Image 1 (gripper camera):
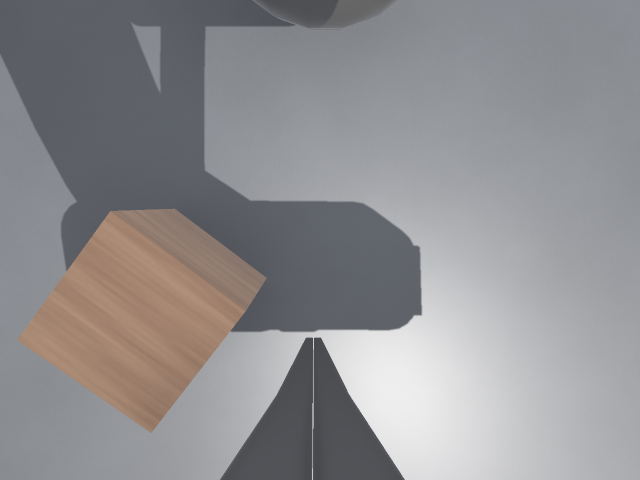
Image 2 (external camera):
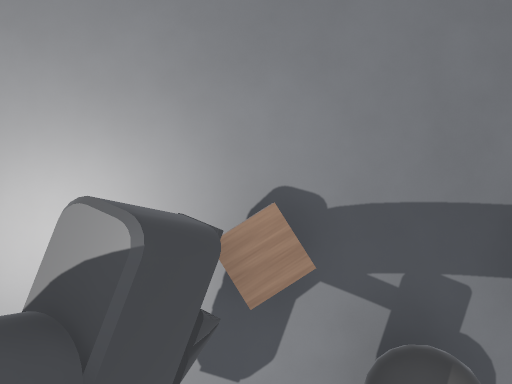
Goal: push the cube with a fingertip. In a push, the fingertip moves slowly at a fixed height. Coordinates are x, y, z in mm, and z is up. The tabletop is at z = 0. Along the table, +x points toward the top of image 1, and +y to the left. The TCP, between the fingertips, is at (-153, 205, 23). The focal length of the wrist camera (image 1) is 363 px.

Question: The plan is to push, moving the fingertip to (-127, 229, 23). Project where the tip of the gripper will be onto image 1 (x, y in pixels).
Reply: (236, 275)

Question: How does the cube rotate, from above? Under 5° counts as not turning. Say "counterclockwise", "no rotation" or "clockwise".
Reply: counterclockwise

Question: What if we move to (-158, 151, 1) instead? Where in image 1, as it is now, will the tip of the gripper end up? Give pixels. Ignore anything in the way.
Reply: (452, 340)

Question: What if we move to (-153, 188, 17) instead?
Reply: (362, 345)
